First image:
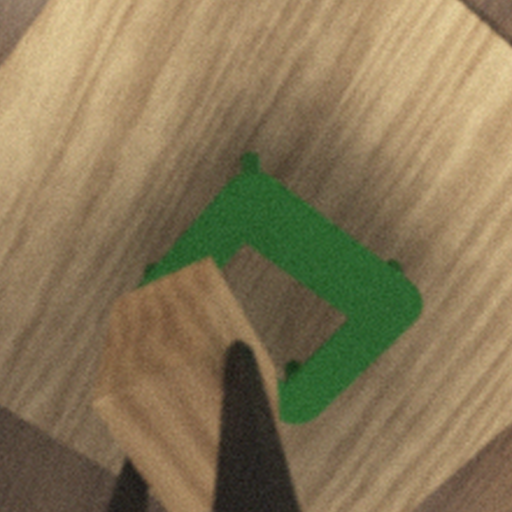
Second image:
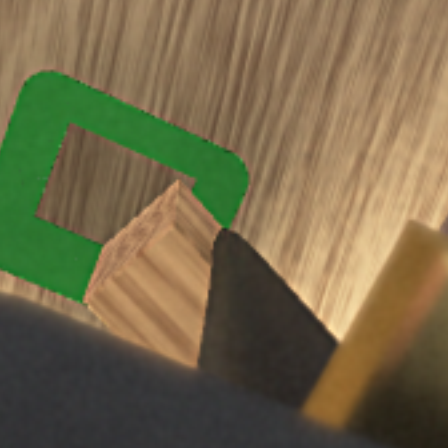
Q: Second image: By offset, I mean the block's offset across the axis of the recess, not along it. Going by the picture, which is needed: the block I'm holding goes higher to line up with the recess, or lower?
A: higher
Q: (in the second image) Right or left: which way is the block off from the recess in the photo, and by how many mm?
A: Right, 18.3 mm
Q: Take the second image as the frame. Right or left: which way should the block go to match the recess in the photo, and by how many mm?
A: Left, 18.3 mm
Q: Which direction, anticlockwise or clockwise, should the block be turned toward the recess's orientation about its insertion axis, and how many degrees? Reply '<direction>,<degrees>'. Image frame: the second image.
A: anticlockwise,24
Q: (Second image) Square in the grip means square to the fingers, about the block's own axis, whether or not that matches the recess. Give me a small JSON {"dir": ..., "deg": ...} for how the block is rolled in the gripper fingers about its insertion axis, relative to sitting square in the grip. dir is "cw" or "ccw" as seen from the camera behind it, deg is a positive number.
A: {"dir": "cw", "deg": 24}
